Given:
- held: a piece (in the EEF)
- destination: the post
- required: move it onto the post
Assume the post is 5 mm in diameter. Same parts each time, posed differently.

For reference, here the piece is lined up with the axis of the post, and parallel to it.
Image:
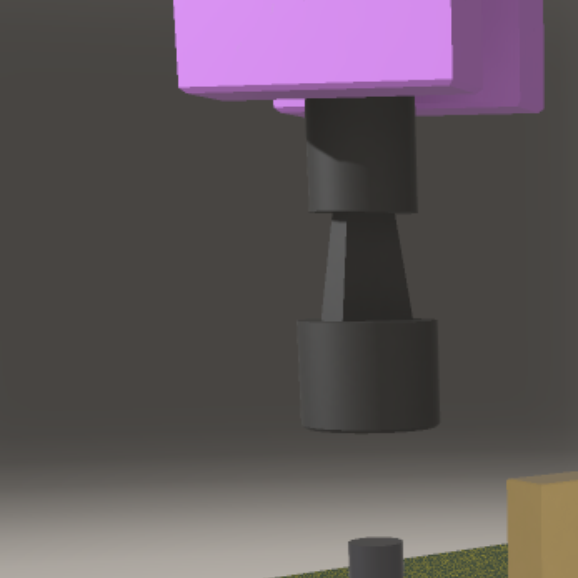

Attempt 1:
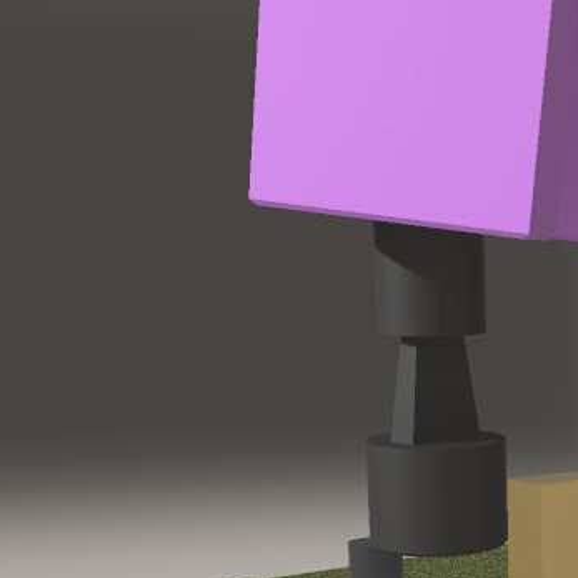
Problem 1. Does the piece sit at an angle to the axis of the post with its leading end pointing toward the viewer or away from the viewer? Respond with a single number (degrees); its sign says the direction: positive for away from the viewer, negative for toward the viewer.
2
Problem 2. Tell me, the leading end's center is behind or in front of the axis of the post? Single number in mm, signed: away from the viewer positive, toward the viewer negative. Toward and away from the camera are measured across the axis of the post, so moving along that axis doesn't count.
-3.3
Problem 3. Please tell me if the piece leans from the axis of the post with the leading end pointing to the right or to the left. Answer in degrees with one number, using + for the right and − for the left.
1
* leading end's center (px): (439, 542)
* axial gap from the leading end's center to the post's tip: 0.3 mm

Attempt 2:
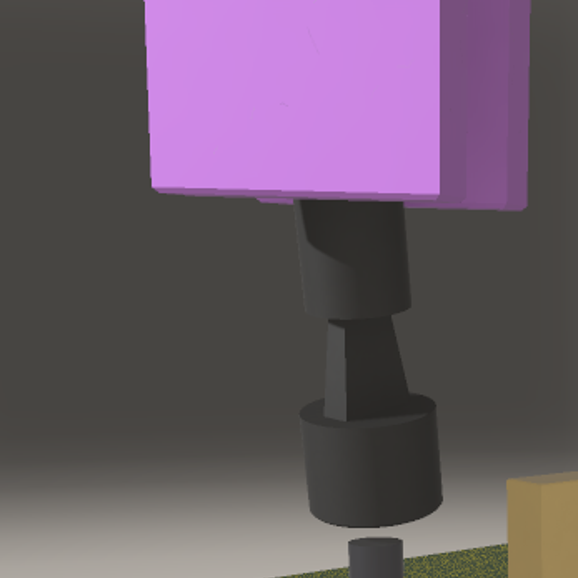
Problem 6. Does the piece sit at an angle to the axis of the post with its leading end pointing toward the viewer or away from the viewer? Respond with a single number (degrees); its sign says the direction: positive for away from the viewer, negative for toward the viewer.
10
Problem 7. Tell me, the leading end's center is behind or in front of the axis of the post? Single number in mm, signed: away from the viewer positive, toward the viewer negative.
3.7
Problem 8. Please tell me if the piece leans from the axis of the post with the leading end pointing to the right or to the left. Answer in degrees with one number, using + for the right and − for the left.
3
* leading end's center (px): (377, 506)
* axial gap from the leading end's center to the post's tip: 2.8 mm

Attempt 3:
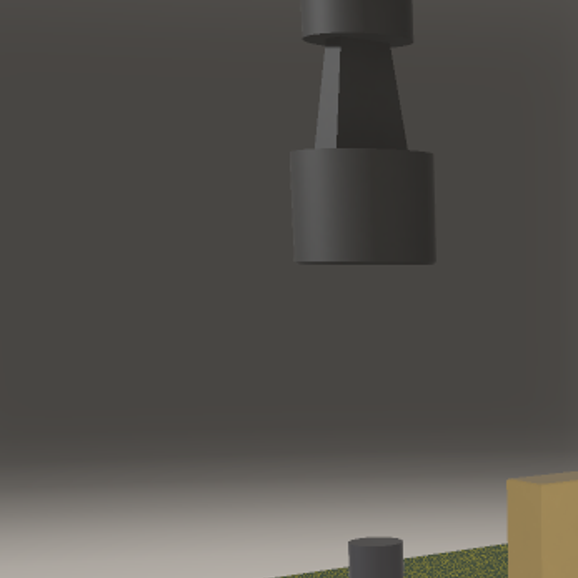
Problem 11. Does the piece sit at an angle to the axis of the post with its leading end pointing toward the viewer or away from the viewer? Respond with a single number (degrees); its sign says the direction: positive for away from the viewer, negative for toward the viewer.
0
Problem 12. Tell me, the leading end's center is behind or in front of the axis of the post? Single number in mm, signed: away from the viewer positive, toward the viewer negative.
0.0
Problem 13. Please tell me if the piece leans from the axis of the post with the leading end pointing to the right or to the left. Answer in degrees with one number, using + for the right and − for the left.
0
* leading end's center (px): (366, 264)
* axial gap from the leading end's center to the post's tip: 25.2 mm

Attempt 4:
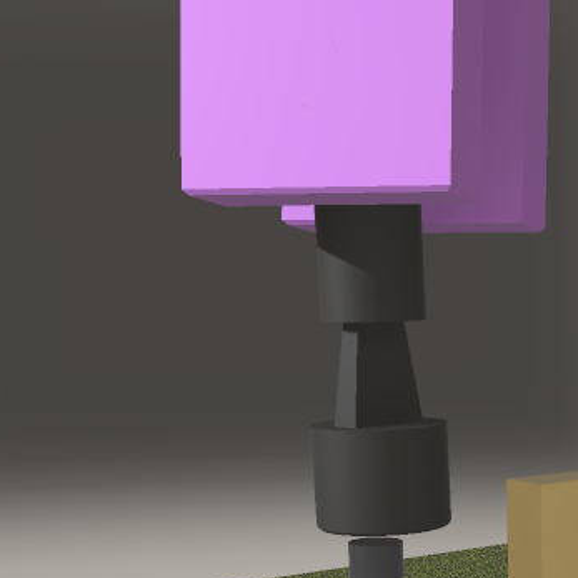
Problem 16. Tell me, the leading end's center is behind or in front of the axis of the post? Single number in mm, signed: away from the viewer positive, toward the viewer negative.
2.0
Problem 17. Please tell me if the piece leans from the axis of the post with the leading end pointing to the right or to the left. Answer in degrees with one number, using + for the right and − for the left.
1
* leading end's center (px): (384, 525)
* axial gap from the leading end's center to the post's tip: 1.2 mm

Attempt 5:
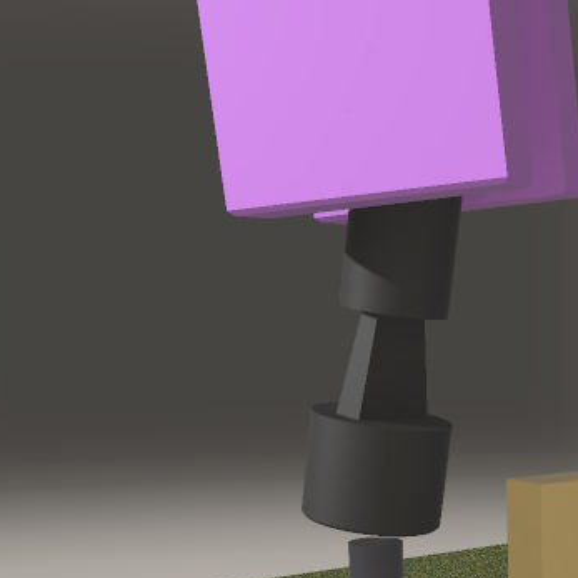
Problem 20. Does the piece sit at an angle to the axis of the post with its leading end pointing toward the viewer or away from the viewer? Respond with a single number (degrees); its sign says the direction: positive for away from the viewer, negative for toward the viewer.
4
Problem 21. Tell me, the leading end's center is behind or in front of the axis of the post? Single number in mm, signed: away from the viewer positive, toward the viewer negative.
-2.3
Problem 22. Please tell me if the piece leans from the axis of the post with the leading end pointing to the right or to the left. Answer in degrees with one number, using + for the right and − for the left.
-8
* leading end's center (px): (371, 519)
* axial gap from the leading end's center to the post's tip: 2.5 mm

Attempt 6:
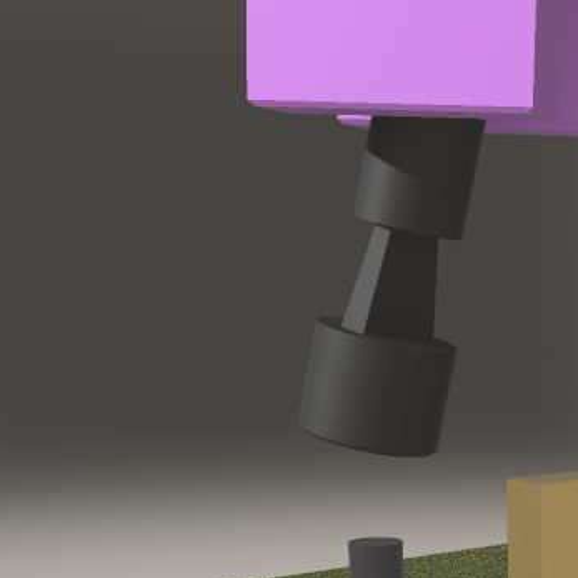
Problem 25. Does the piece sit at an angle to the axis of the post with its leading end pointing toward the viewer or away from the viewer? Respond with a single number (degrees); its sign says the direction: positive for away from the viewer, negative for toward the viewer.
5
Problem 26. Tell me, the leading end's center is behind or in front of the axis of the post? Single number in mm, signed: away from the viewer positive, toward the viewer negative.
-2.4
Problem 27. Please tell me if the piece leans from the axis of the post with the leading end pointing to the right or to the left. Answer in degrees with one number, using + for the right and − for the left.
-12
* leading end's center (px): (367, 438)
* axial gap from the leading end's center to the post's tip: 9.9 mm

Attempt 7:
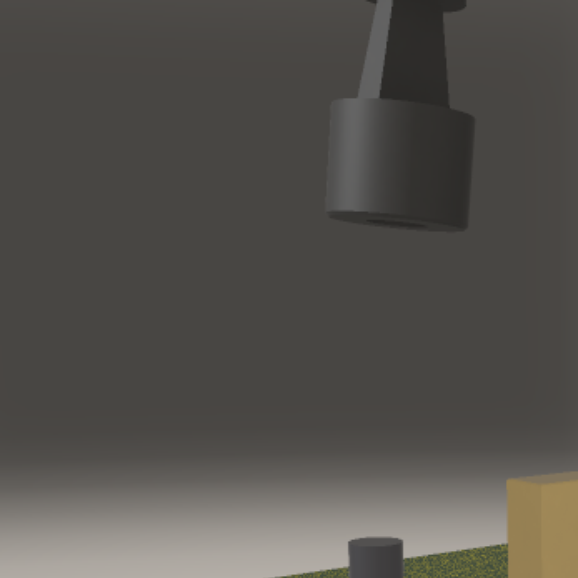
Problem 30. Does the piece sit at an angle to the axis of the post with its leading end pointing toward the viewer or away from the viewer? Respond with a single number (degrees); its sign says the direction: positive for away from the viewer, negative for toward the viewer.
-3
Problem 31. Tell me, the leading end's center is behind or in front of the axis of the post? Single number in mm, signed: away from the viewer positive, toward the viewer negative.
-1.2
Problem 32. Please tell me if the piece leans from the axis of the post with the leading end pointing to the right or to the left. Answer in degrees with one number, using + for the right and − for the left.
-5
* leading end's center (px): (397, 223)
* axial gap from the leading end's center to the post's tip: 28.7 mm
